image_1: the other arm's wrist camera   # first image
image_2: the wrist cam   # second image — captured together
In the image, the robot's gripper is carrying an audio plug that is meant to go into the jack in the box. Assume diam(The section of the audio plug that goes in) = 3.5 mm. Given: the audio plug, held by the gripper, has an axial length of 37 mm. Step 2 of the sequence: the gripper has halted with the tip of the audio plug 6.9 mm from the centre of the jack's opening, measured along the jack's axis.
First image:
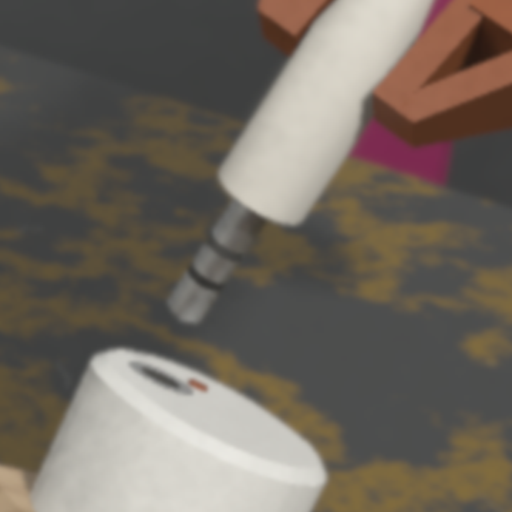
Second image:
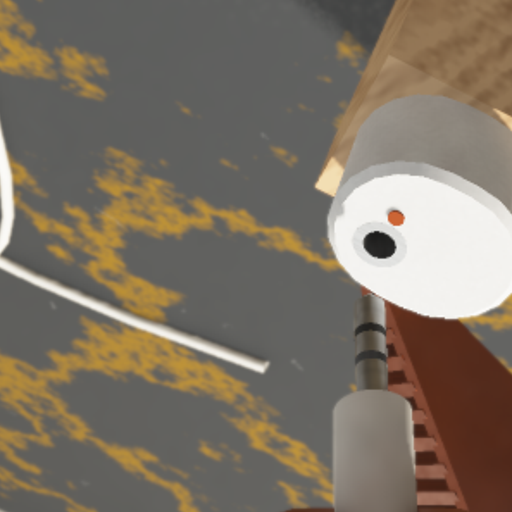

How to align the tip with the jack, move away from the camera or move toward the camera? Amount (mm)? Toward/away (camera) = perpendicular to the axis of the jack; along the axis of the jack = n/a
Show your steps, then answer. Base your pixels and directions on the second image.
The second image: tip at (369, 300), jack at (379, 244)
The first image: tip at (181, 313), jack at (160, 378)
Let g be the gap along the axis, d the offset away from the second image's camera, and s the offset to the right in the second image
s ≈ 0.7 mm
In the second image it looks 6.3 mm out along the axis: 0.65 g + 0.76 d = 6.3
In the first image it looks 6.2 mm out along the axis: 0.97 g - 0.19 d - 0.12 s = 6.2
Solving: g = 6.9 mm, d = 2.4 mm
Answer: toward, 2.4 mm
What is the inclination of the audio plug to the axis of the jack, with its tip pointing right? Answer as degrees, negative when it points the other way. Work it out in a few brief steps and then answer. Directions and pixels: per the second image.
Tip at (369, 300)
20 mm back along its center line: (374, 466)
If it were straight, that would be at (330, 436)
The difference has a component of 50.8 px right
At about 10.01 px/mm, that's 50.8 / 10.01 = 5.1 mm
Its tail end leans asin(5.1 / 20) = 15° that way, so its tip points left
Answer: -15
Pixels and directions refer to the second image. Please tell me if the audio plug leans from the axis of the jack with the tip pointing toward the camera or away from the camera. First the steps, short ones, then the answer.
If it were straight, the audio plug would be seen about 43° from end-on
It's seen about 53° from end-on
Its tail end leans 53 - 43 = 10° away from the camera, so its tip points toward the camera
Answer: toward
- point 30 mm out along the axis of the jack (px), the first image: (297, 87)
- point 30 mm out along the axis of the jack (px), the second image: (321, 442)
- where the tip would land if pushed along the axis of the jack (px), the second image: (380, 261)
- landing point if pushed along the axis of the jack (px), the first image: (150, 379)
